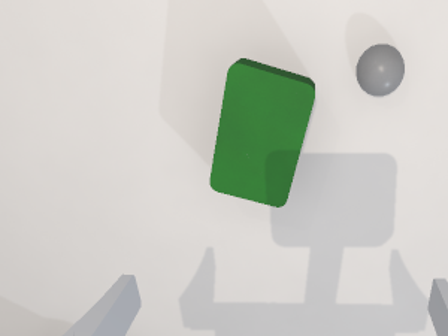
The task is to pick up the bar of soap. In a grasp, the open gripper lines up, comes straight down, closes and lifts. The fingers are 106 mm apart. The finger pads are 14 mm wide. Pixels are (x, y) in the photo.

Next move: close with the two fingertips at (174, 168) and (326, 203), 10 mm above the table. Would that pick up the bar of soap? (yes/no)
yes
